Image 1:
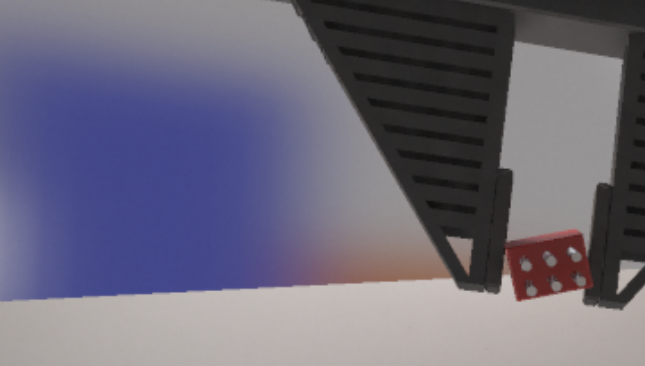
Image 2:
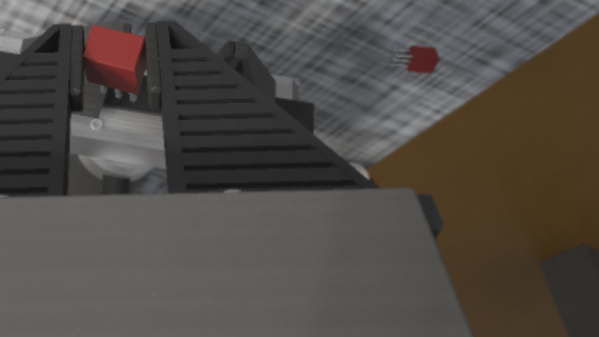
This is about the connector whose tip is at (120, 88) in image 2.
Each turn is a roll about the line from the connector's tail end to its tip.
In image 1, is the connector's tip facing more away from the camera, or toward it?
Toward
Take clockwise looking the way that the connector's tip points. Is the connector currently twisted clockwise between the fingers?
Yes
